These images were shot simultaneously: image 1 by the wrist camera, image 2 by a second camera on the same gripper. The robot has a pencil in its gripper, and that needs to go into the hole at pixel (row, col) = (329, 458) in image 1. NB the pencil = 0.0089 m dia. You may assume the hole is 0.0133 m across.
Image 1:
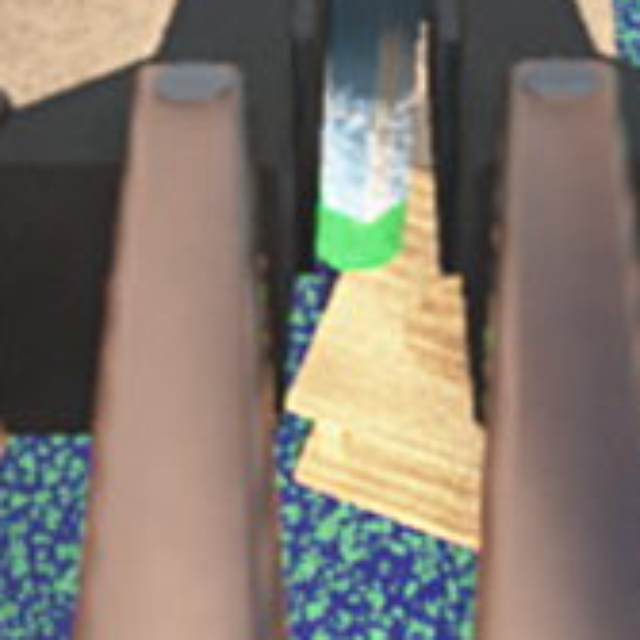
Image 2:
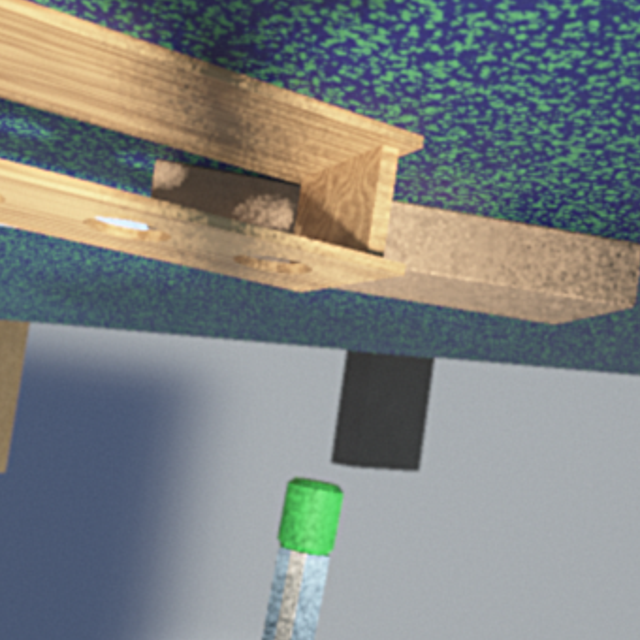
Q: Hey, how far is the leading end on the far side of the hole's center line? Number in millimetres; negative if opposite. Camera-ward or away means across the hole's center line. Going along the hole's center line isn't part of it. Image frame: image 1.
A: -7

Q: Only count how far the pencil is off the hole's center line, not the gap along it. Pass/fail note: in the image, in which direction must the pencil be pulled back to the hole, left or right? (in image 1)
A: Right

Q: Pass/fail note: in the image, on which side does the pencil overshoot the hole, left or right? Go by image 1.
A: Left

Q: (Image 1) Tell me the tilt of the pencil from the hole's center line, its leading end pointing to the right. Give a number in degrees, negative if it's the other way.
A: -2

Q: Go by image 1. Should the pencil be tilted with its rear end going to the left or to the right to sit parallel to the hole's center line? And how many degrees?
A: 2° left
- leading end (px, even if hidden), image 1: (360, 238)
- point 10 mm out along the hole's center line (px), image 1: (461, 288)
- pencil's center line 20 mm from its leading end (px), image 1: (366, 127)
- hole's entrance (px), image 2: (272, 264)
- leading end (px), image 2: (316, 481)
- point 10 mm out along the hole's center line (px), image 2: (263, 324)
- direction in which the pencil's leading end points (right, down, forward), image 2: [0.19, -0.98, 0.06]
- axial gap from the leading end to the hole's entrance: 34 mm
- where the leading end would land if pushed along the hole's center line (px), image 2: (347, 268)
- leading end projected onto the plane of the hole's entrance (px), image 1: (363, 385)
